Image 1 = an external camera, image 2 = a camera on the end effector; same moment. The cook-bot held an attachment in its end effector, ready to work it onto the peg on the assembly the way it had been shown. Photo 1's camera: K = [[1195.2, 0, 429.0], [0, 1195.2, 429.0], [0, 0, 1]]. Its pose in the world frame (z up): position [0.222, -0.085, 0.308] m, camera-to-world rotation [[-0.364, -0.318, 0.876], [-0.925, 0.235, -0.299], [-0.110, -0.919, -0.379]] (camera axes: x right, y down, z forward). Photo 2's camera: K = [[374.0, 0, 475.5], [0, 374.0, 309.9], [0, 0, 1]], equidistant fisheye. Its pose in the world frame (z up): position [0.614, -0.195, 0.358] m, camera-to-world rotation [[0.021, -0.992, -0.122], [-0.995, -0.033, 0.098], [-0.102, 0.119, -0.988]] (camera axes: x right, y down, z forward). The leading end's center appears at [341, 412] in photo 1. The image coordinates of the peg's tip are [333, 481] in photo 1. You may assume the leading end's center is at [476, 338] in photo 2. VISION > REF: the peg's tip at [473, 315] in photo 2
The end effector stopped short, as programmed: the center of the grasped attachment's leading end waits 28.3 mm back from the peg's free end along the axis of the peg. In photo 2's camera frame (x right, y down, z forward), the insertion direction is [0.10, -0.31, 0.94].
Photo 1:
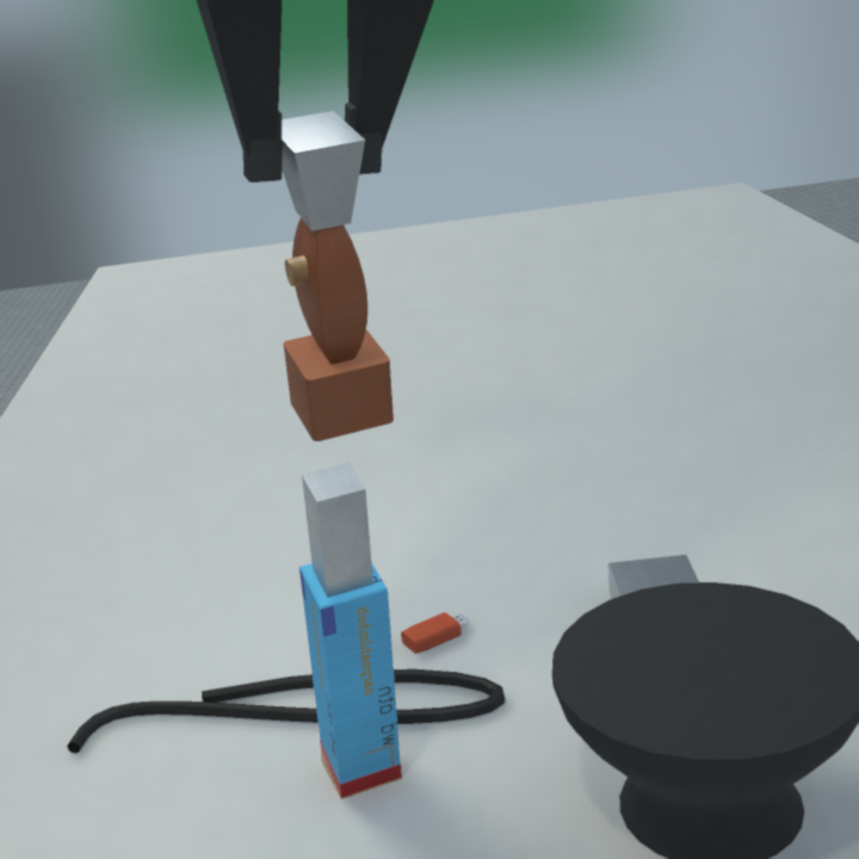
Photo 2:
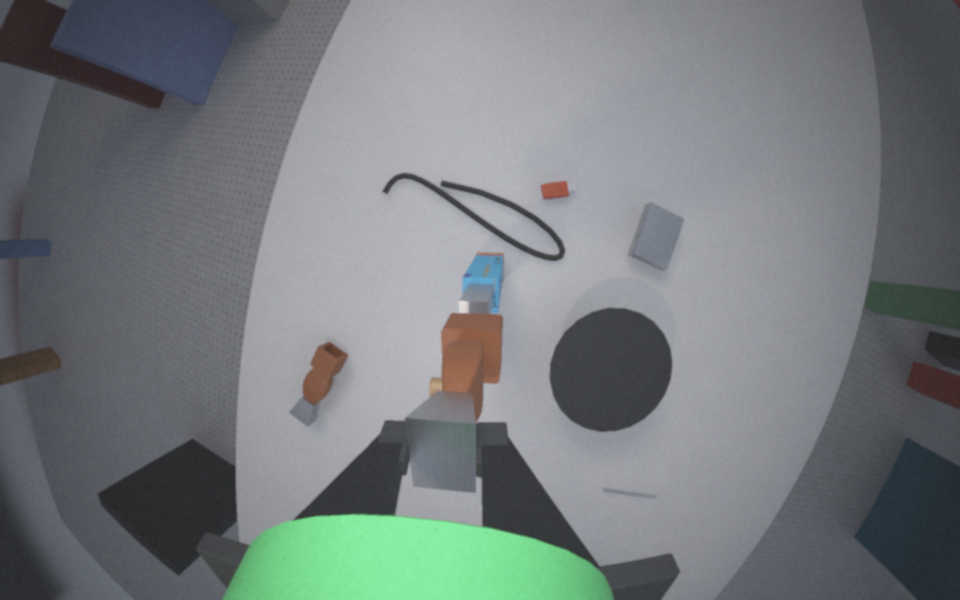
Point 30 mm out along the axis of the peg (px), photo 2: [467, 334]
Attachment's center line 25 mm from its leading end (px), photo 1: [335, 345]

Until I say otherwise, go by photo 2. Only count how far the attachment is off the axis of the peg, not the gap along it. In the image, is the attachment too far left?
No

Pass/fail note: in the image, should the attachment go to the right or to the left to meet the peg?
To the left

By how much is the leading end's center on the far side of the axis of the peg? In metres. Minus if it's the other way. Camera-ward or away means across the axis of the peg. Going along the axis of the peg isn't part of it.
0.001

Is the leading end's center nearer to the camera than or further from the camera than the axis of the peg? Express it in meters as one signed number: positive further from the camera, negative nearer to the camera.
0.001
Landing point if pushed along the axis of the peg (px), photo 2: [481, 319]

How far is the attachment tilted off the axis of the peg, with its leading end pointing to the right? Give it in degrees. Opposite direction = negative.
0

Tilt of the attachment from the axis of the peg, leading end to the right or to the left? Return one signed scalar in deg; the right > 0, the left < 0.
0
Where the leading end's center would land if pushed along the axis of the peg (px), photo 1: [347, 482]
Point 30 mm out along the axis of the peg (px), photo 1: [326, 406]
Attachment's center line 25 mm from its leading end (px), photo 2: [470, 359]
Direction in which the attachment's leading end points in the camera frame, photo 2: [0.11, -0.31, 0.94]
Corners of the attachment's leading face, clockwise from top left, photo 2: [449, 312], [503, 314], [501, 363], [450, 360]
